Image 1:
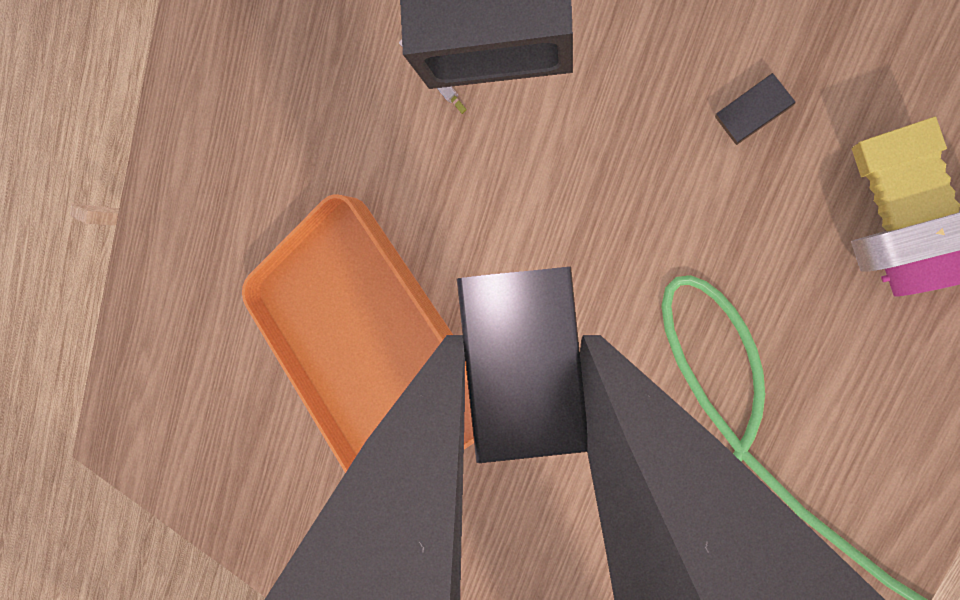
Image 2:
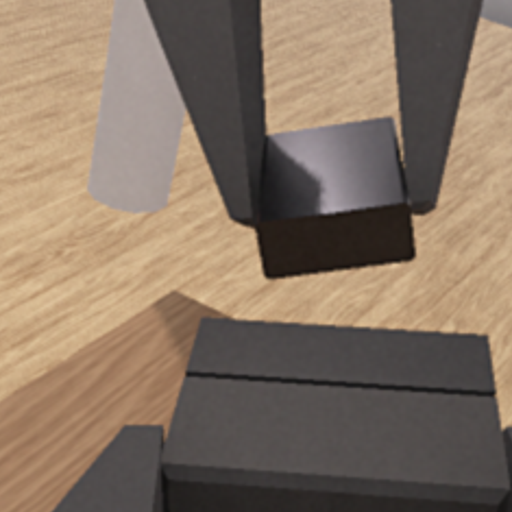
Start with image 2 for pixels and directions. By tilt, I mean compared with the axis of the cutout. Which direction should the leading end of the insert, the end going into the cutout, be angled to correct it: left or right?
left
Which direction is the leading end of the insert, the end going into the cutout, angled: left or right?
right
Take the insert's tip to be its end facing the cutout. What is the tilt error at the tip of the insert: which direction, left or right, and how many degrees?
Right, 3.4°
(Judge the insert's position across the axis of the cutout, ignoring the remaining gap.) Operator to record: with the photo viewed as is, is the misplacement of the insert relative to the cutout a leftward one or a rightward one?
Leftward
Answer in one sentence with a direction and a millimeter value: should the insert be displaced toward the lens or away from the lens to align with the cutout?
It should be displaced 0.6 mm toward the lens.
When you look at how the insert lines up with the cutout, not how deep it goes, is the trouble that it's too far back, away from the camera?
Yes
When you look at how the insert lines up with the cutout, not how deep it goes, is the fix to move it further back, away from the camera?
No
